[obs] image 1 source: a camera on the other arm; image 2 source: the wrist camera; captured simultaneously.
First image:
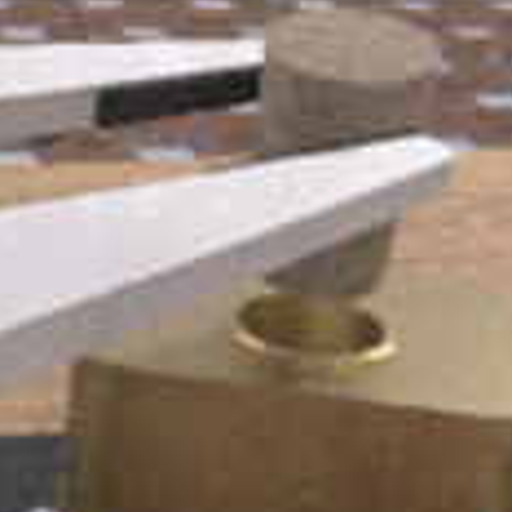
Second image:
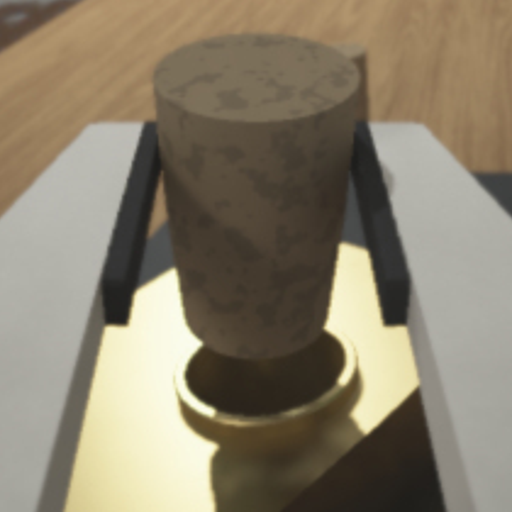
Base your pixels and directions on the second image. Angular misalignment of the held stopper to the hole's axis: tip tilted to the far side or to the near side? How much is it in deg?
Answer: 8° to the far side
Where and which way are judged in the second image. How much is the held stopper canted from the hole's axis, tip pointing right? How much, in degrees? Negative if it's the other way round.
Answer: -7
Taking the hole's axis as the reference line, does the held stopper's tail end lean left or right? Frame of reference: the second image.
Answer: right
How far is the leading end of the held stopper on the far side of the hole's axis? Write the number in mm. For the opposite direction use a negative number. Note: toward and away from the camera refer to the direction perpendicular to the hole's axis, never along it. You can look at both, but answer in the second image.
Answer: 0.0
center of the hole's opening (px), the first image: (311, 323)
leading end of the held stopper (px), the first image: (319, 265)
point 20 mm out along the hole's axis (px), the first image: (328, 204)
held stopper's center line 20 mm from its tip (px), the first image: (335, 151)
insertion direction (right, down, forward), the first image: [-0.08, 0.90, 0.44]
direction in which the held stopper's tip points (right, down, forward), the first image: [-0.05, 0.80, 0.59]
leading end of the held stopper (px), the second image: (256, 309)
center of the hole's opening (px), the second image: (264, 364)
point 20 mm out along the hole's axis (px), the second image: (245, 248)
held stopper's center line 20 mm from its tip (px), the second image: (256, 192)
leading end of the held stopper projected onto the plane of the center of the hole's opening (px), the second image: (264, 364)
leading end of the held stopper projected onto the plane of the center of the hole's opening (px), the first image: (311, 323)
